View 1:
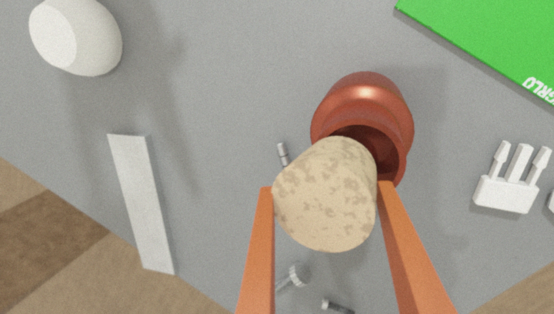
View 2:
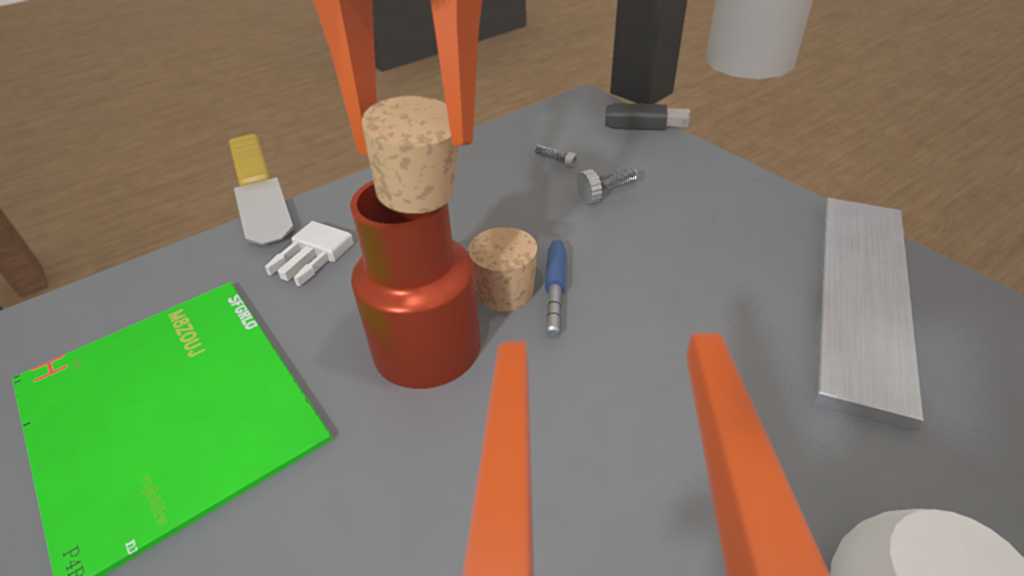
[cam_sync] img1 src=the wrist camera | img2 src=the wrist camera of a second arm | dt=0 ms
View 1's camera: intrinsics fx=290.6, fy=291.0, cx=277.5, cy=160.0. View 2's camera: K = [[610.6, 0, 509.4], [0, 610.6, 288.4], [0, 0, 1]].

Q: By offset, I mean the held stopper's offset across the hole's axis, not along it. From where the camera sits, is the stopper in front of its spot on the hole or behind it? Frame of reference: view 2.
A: in front

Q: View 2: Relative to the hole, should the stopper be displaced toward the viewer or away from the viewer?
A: Away from the viewer

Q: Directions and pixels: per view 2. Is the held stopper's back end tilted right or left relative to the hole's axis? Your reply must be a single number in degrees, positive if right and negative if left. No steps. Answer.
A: 5

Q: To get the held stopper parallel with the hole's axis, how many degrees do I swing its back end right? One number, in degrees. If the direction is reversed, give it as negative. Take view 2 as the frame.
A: -5

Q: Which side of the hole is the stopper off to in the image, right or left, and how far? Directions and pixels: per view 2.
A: Right, 6.5 mm

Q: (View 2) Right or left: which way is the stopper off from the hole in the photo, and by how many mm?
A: Right, 6.5 mm

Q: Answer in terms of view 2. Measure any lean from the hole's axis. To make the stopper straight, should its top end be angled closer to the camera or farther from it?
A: It should be angled farther from the camera.

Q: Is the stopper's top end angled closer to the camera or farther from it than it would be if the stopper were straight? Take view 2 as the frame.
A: It's angled closer to the camera.

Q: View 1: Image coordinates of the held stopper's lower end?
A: (338, 170)

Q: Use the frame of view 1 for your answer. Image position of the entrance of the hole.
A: (356, 162)

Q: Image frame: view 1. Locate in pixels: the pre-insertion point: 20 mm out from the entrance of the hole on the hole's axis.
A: (354, 187)

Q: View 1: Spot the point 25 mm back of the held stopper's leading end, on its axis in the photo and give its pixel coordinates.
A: (321, 203)

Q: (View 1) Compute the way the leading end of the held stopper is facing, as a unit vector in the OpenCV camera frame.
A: [0.38, -0.38, 0.84]

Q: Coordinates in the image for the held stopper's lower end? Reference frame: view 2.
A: (415, 189)

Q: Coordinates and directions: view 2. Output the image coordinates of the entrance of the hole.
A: (398, 198)

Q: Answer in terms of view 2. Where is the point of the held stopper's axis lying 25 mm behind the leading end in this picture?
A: (412, 128)

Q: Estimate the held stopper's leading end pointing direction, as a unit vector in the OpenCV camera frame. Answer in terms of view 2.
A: [-0.07, 0.70, 0.71]

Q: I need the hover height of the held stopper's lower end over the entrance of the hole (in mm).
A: 4.3 mm

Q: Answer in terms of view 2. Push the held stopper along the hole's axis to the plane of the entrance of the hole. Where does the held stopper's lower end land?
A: (416, 199)

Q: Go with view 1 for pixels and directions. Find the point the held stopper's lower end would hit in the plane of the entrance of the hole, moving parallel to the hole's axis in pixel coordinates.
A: (339, 166)
